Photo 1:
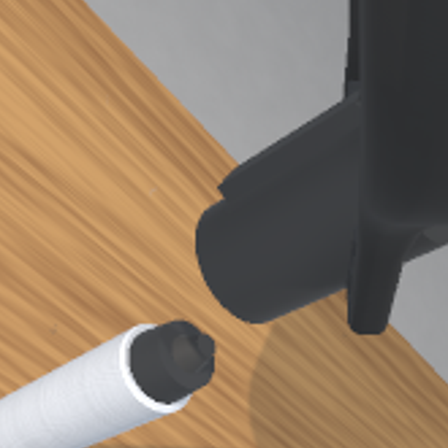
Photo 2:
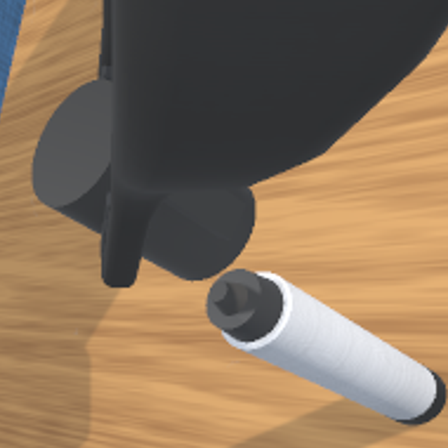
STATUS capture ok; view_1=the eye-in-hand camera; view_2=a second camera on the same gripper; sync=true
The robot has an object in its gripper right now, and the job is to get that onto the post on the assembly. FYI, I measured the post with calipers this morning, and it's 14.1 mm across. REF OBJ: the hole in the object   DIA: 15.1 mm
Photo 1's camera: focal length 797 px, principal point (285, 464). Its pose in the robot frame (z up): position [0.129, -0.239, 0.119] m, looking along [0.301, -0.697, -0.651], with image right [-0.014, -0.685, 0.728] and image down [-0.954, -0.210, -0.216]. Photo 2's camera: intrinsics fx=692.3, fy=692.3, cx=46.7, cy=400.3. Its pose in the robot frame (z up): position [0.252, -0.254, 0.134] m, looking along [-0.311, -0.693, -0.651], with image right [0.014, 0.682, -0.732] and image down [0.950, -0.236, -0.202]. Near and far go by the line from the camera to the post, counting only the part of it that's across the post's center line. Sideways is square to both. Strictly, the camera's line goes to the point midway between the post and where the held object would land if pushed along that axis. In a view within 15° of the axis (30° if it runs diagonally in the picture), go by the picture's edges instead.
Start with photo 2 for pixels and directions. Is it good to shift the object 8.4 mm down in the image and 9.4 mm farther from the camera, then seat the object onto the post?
Yes. It's already straight, so go ahead.
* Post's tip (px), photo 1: (206, 345)
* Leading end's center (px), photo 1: (241, 264)
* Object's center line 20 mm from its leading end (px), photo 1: (352, 207)
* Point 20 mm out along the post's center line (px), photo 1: (293, 304)
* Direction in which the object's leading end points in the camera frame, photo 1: [-0.73, 0.20, 0.65]
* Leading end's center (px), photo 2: (208, 229)
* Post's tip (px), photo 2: (217, 291)
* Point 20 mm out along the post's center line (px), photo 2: (153, 257)
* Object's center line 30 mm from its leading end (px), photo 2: (78, 145)
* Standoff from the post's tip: 21.6 mm
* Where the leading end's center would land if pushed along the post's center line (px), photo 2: (276, 272)
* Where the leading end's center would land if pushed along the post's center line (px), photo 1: (147, 315)
